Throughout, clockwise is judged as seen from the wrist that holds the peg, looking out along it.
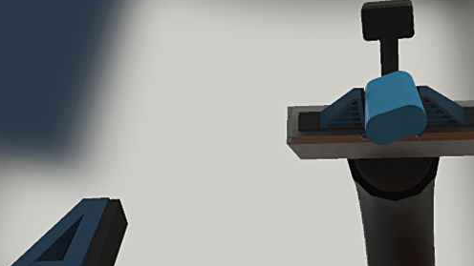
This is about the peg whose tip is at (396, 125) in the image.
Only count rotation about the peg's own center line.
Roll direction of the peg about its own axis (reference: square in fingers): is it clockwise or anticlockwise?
Clockwise
